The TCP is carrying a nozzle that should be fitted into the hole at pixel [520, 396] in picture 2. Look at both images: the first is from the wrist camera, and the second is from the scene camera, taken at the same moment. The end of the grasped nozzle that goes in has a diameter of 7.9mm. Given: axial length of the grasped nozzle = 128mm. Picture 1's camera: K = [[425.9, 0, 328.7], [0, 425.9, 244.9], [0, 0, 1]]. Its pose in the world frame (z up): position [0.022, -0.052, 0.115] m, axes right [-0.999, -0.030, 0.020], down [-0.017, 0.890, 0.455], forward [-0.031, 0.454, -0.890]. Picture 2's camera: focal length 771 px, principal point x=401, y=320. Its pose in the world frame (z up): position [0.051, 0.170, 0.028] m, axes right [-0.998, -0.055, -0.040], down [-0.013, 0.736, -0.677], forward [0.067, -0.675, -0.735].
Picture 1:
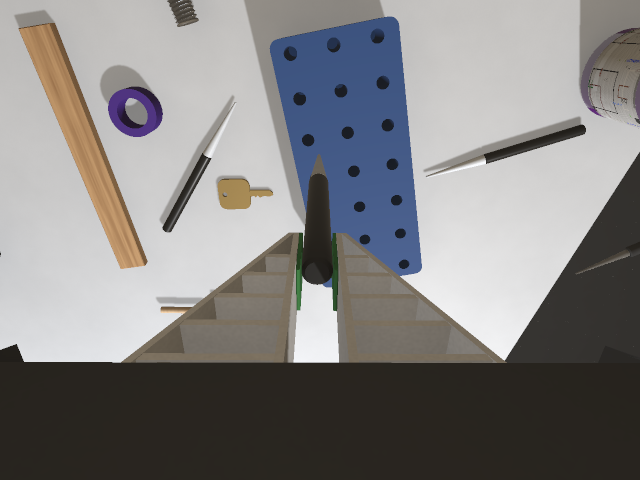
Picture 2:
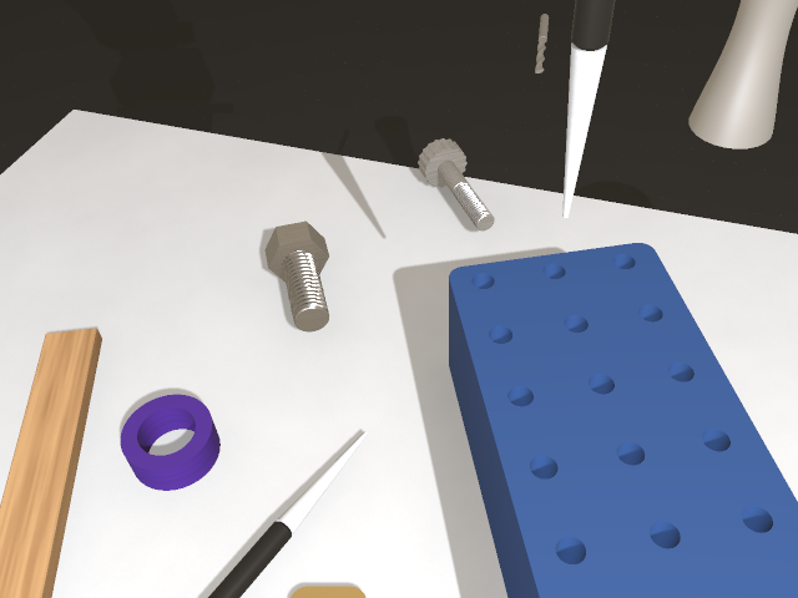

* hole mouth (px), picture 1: x=308, y=140
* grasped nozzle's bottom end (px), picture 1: x=319, y=155
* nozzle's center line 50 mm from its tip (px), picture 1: x=318, y=183
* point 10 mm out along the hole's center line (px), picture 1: x=307, y=143
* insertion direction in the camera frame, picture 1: [-0.02, -0.45, 0.89]
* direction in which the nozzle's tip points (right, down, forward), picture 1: [-0.02, -0.43, 0.90]
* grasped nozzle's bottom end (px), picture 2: x=565, y=216
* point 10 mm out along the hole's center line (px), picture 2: x=522, y=377
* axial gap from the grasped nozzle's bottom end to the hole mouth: 69.0 mm
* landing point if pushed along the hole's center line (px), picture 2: x=541, y=376
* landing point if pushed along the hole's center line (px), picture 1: x=319, y=128

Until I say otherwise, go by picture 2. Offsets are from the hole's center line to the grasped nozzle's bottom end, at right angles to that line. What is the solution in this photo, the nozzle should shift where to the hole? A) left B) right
A

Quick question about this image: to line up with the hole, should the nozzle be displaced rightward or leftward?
It should be displaced leftward.

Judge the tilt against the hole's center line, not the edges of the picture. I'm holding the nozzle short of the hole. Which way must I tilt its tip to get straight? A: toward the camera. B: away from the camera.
B

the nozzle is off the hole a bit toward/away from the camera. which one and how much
away, 9.4 mm
